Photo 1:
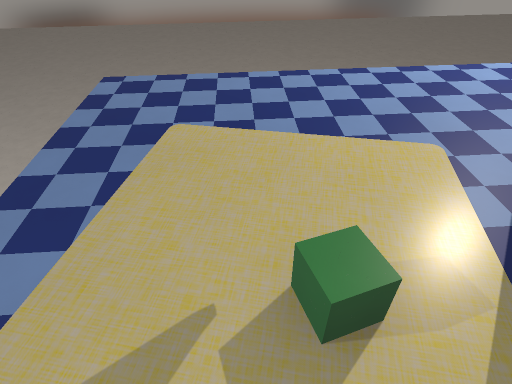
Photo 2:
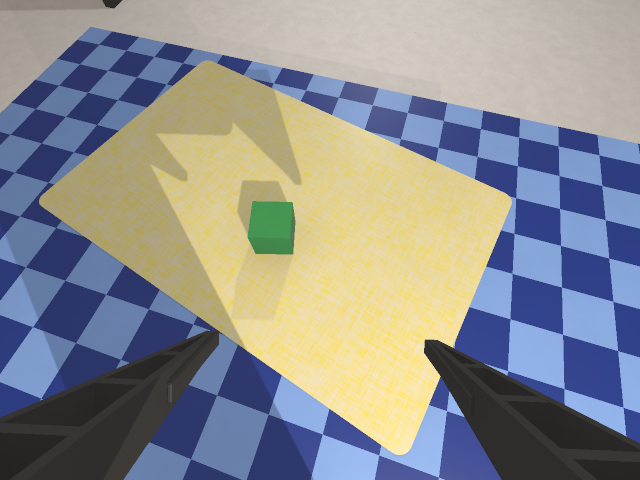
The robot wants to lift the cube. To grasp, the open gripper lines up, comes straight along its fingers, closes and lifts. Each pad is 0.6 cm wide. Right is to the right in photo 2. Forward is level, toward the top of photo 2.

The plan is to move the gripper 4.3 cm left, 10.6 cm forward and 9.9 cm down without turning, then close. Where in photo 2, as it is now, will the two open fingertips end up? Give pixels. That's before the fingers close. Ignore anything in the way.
[220, 227] and [322, 231]

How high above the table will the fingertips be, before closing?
4.0 cm

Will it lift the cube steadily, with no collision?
No.

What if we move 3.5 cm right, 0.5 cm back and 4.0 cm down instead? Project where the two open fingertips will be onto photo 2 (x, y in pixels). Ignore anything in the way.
[304, 357] and [467, 363]

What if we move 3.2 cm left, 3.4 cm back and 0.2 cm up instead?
[120, 430] and [353, 440]

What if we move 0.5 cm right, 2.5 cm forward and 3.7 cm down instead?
[252, 301] and [406, 307]

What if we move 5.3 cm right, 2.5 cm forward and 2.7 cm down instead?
[336, 297] and [499, 303]

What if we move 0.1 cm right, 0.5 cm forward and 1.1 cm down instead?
[230, 330] and [418, 337]

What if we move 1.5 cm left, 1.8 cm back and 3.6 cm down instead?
[205, 383] and [377, 391]

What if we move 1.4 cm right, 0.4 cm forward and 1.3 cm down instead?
[257, 333] and [443, 340]

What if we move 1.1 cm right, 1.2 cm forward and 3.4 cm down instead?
[260, 323] and [421, 330]
